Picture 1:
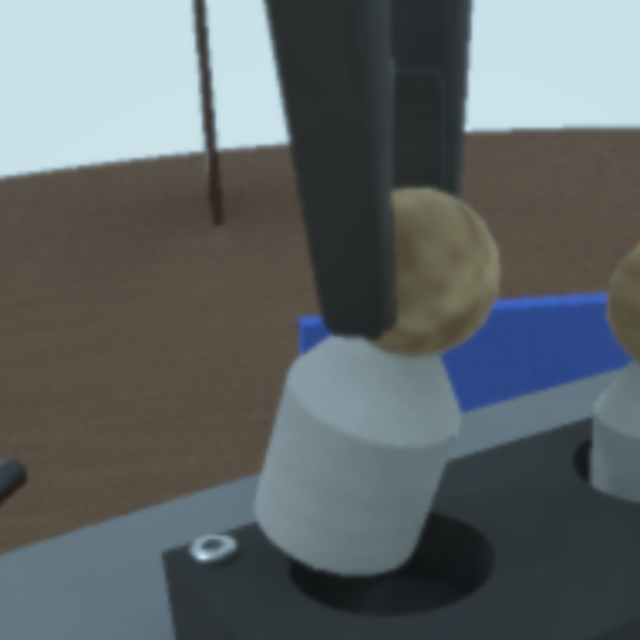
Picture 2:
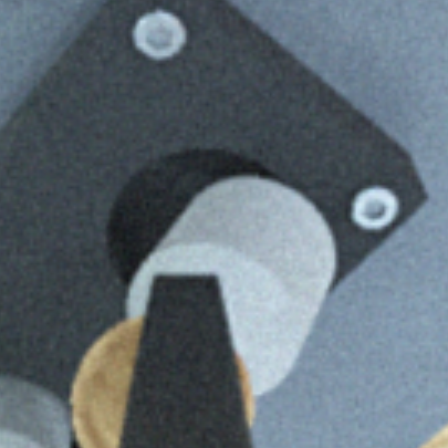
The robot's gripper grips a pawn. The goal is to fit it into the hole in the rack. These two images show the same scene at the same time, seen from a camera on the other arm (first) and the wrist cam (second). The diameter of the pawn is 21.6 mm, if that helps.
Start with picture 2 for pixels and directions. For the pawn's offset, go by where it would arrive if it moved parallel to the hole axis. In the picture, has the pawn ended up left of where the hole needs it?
No

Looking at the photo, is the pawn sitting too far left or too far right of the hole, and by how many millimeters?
Too far right, 7 mm

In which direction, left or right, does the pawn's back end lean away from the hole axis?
Left

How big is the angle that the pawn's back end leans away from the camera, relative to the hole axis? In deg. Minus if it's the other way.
-3

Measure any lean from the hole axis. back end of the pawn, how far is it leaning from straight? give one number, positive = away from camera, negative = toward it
-3°

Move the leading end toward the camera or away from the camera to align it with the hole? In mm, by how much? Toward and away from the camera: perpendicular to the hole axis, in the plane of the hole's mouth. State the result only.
0 mm
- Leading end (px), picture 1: [335, 522]
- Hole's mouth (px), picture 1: [390, 558]
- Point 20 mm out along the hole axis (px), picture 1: [385, 418]
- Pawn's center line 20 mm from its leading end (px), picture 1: [375, 394]
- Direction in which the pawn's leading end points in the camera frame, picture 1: [-0.26, 0.74, 0.62]
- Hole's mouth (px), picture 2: [204, 238]
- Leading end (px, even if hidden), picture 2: [257, 249]
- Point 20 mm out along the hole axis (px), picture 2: [206, 317]
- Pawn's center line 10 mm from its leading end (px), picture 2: [235, 284]
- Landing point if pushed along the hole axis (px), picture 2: [255, 231]
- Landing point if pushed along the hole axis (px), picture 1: [337, 555]
